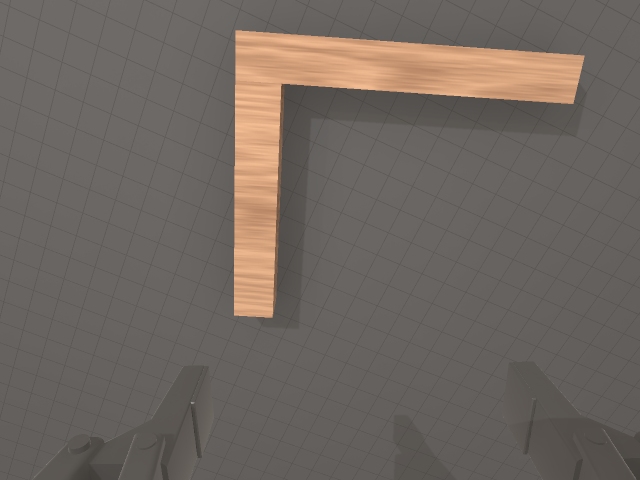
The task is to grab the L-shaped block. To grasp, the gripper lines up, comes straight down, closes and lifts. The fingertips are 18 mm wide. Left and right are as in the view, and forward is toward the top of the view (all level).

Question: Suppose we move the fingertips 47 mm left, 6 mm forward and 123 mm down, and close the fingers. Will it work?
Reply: Yes.

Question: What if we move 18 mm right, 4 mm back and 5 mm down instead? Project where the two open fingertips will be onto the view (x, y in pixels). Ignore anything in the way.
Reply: [274, 393] and [555, 390]

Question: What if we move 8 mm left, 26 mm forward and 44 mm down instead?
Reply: [210, 256] and [447, 253]
